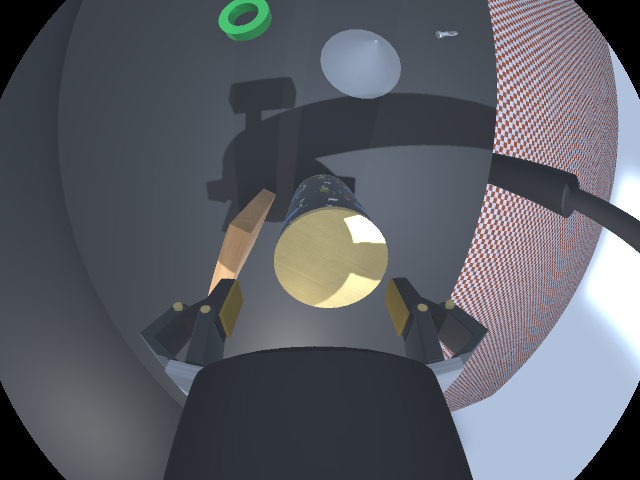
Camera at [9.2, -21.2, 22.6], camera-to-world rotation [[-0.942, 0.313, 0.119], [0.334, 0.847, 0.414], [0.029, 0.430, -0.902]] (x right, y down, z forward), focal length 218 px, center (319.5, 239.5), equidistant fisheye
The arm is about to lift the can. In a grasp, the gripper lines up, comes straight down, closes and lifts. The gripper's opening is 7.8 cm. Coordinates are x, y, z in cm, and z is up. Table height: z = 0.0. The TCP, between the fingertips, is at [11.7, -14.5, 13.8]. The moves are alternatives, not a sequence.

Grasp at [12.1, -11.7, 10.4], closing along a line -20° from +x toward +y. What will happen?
It slips out as the fingers close.

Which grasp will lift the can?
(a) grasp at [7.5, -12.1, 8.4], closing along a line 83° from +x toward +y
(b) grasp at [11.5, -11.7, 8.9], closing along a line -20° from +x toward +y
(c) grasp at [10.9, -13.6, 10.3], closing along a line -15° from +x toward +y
(c)

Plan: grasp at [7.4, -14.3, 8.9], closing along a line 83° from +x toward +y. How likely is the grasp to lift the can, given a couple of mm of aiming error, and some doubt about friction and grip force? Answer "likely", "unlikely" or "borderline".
unlikely

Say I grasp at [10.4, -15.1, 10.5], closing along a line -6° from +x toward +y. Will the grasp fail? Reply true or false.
false

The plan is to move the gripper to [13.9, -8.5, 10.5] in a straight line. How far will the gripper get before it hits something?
All the way
